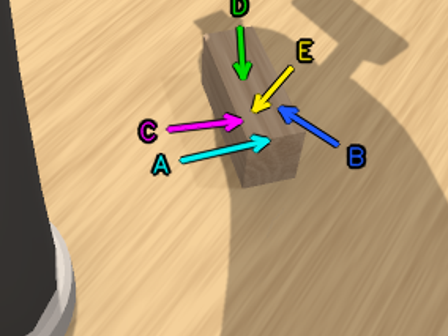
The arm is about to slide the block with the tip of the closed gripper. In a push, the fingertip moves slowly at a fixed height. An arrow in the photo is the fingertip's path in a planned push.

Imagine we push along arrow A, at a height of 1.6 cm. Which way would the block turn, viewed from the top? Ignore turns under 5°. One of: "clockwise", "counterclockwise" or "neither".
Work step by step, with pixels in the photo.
The push goes from (182, 160) to (266, 140).
In the photo, it goes mostly right.
The center of mass is at (247, 104).
The push's line passes below the center of mass.
Pushing right, below the center of mass, turns it counterclockwise.
Answer: counterclockwise
